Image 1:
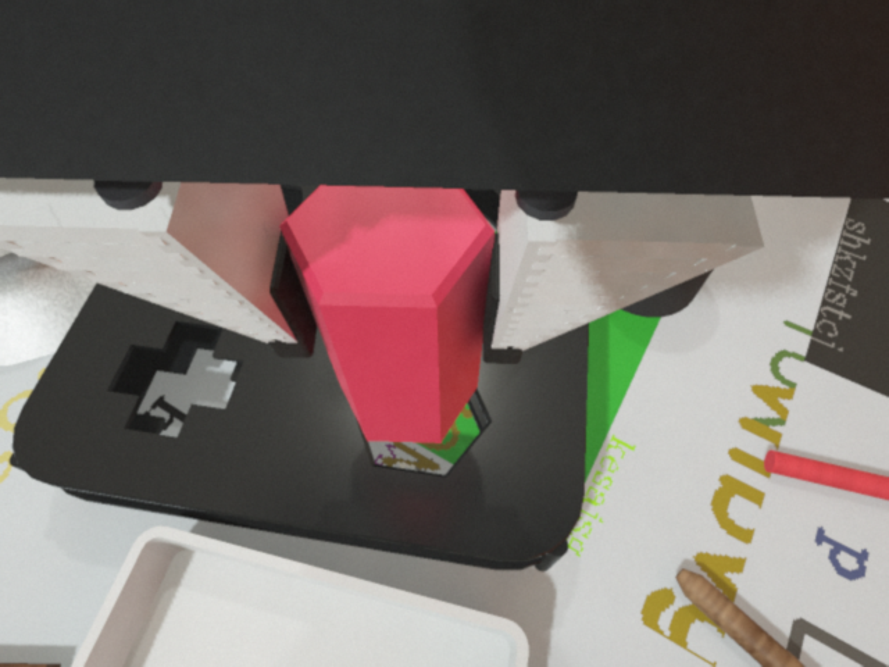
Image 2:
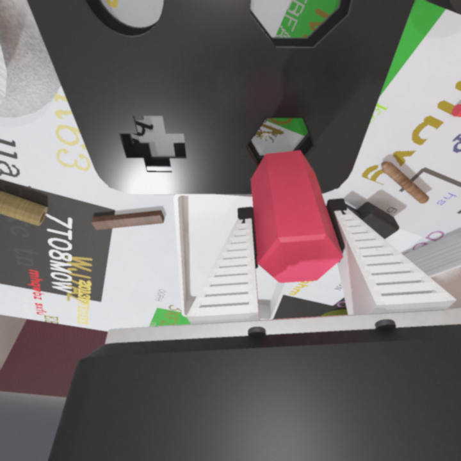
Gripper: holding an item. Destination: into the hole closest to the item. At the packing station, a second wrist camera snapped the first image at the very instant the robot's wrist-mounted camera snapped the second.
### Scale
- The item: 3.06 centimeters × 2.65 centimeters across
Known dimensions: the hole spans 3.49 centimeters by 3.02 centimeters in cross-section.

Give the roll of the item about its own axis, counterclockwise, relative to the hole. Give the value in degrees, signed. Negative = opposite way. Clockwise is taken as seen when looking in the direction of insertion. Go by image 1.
7
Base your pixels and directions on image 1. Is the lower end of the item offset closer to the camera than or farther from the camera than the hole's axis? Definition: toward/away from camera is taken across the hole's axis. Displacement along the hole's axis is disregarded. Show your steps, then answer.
Image 1: tip at (408, 386), hole at (420, 411)
Image 2: tip at (282, 174), hole at (280, 146)
Let g be the gap along the axis, d the offset away from image 1's camera, and s the offset to the right in image 1
s ≈ -2.1 mm
In image 1 it looks 5.6 mm out along the axis: 0.39 g + 0.92 d + 0.02 s = 5.6
In image 2 it looks 12.9 mm out along the axis: 0.53 g - 0.85 d + 0.02 s = 12.9
Solving: g = 20.4 mm, d = -2.5 mm
Answer: closer
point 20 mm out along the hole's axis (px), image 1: (416, 376)
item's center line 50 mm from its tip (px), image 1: (387, 237)
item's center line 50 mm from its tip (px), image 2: (298, 256)
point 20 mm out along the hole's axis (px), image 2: (285, 168)
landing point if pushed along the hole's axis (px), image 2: (277, 152)
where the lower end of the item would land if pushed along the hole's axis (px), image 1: (413, 421)
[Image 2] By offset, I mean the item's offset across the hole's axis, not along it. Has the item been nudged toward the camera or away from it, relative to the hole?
Away from it
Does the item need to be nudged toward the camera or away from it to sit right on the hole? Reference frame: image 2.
Toward it
